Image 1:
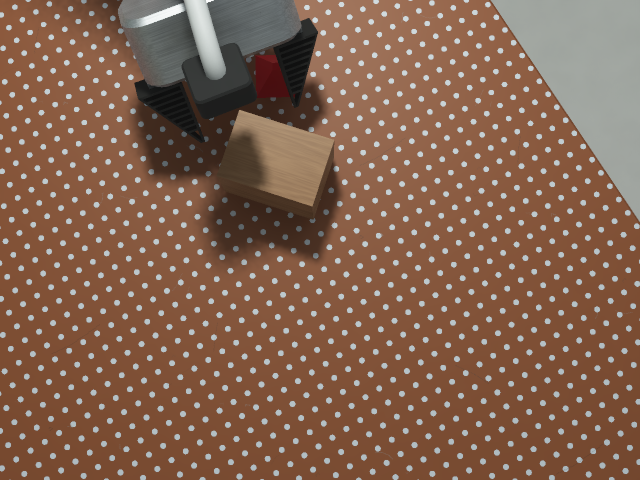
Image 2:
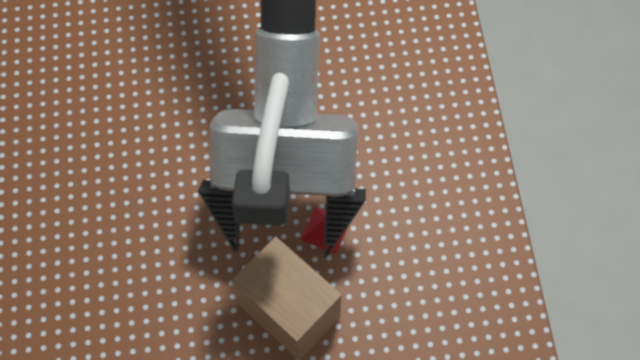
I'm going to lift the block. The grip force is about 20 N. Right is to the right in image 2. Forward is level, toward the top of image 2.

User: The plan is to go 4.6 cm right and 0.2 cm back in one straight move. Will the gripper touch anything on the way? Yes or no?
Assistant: Yes
